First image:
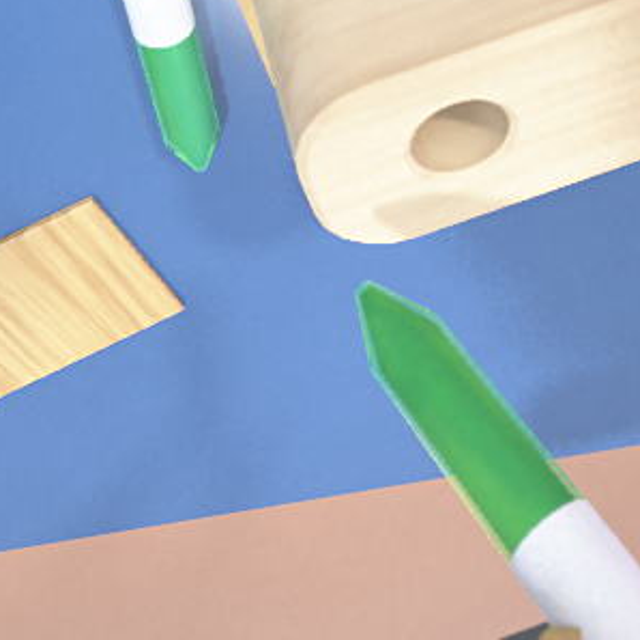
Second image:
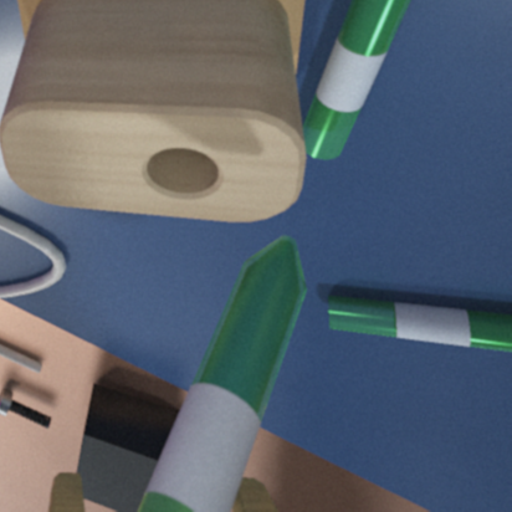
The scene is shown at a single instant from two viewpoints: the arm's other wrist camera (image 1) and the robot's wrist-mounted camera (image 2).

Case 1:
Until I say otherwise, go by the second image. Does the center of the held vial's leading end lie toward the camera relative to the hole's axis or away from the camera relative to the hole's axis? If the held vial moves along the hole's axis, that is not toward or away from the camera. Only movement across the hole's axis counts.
toward
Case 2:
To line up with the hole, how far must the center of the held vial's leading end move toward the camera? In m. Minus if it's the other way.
-0.001
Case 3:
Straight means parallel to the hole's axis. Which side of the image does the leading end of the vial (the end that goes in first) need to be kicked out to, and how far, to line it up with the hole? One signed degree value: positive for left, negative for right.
18°
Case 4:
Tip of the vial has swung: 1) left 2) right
2
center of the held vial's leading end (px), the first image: (363, 288)
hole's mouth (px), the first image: (462, 142)
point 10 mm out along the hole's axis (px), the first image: (488, 203)
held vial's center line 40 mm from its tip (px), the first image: (599, 601)
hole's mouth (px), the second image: (182, 174)
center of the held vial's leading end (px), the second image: (288, 240)
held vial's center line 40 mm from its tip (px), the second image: (206, 451)
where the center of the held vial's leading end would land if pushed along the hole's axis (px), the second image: (282, 176)
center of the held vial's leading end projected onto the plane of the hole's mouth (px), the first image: (335, 193)
